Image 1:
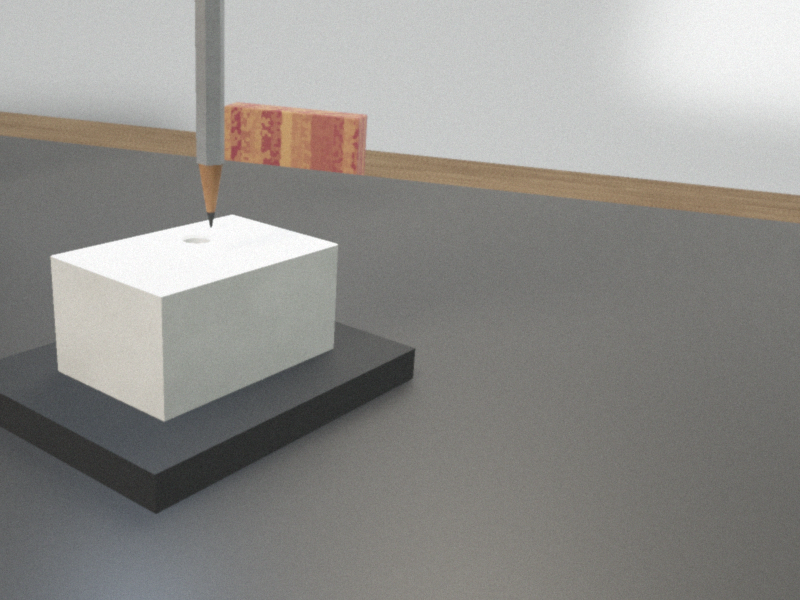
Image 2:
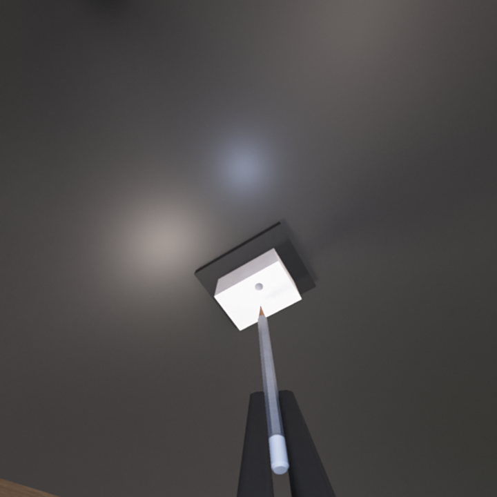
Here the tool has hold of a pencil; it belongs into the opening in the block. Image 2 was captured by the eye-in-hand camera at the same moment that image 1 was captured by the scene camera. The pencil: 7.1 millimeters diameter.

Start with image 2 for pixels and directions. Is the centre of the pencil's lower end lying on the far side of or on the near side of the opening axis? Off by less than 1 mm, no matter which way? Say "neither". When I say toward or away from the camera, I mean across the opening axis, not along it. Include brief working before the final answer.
Image 2: leading end at [260, 305], opening at [259, 287]
Image 1: leading end at [211, 227], opening at [196, 239]
Let g be the gap along the axis, d the offset away from image 2's camera, and s the offset to the right in image 2
s ≈ -0.6 mm
In image 2 it looks 15.2 mm out along the axis: 0.5 g + 0.87 d = 15.2
In image 1 it looks 3.0 mm out along the axis: 0.96 g - 0.27 d + 0.09 s = 3.0
Solving: g = 7.0 mm, d = 13.5 mm
Final answer: Far side
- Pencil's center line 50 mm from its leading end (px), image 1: [209, 24]
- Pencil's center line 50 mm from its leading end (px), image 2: [266, 352]
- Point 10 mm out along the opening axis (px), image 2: [259, 293]
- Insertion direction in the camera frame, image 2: [-0.02, -0.34, 0.94]
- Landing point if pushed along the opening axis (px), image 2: [260, 301]
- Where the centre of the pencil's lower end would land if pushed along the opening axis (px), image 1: [211, 253]
